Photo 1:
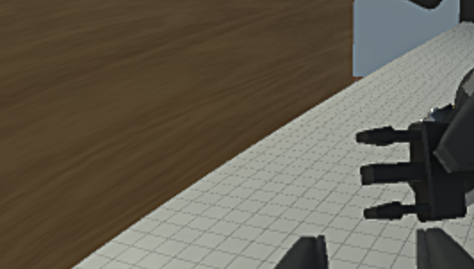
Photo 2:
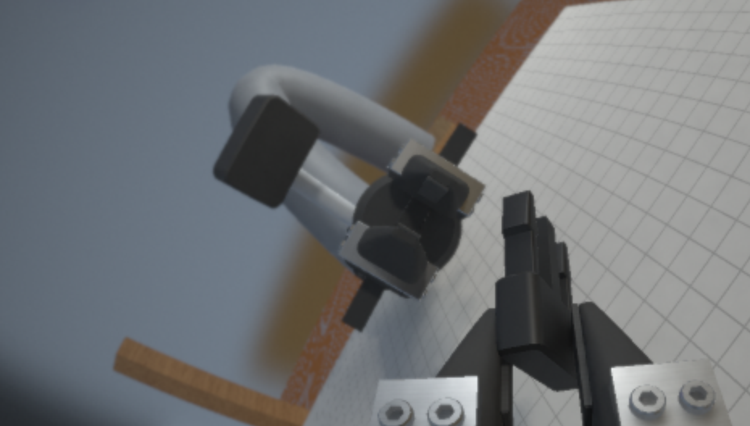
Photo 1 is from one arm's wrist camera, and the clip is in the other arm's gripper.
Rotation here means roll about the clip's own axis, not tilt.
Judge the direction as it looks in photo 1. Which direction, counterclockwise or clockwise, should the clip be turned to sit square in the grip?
counterclockwise

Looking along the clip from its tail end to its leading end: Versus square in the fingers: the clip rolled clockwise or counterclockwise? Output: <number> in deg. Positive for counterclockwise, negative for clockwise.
19

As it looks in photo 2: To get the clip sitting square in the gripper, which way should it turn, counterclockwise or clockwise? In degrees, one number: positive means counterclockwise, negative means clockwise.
-19
